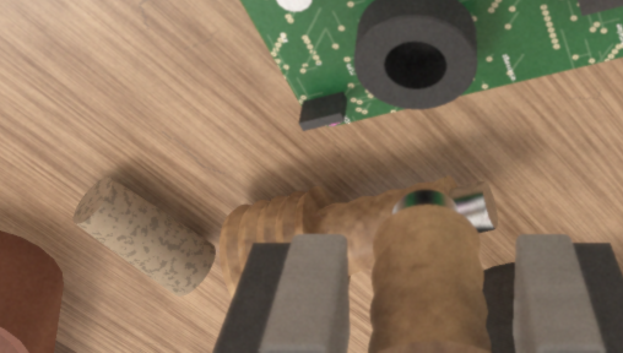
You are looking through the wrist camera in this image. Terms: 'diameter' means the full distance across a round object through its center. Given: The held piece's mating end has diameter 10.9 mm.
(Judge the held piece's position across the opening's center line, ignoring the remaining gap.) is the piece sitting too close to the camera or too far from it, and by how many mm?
too far from the camera, 8.1 mm

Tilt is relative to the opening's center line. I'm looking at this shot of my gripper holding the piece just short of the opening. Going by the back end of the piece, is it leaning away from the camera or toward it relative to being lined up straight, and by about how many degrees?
Toward the camera, 10°

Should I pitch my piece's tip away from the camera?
No.

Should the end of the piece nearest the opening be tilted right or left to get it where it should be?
right

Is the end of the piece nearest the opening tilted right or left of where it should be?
left

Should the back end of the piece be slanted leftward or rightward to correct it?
It should be slanted leftward.

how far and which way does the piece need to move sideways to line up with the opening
2.6 mm left

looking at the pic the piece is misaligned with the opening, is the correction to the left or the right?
to the left

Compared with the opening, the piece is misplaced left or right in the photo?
Right
